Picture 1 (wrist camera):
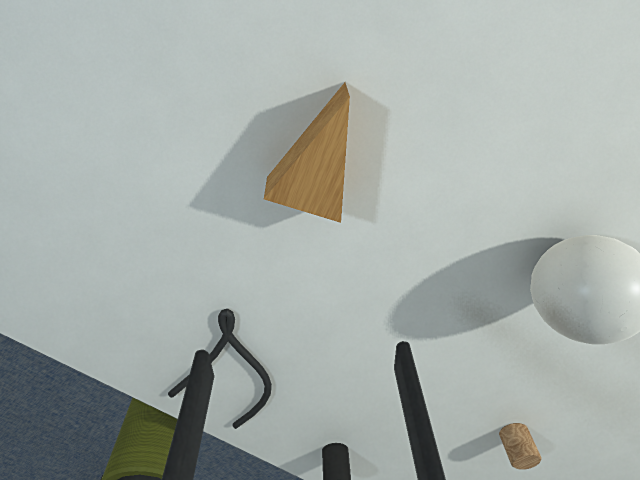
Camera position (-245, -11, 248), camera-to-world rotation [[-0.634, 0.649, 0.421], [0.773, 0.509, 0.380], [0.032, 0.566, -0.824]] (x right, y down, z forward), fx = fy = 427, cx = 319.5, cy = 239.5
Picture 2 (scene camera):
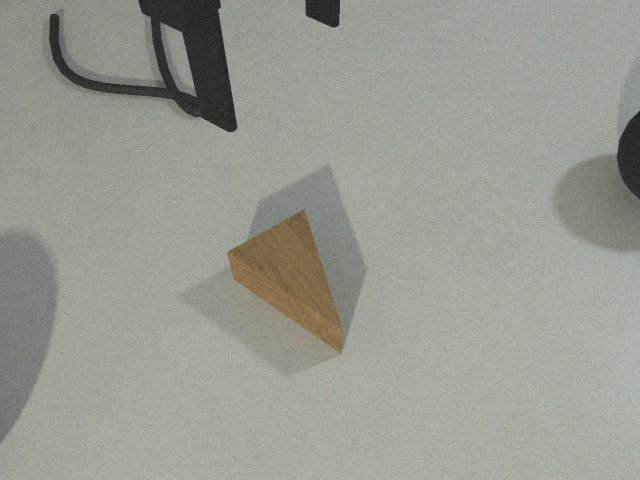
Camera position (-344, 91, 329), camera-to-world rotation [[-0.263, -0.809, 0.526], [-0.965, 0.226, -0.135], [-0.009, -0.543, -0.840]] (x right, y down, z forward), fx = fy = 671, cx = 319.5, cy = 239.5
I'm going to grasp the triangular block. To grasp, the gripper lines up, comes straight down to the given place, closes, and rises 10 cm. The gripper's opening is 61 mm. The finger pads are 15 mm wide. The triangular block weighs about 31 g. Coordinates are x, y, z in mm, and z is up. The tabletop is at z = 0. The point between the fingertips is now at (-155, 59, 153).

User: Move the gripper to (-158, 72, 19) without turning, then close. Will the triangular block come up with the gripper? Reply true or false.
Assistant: false
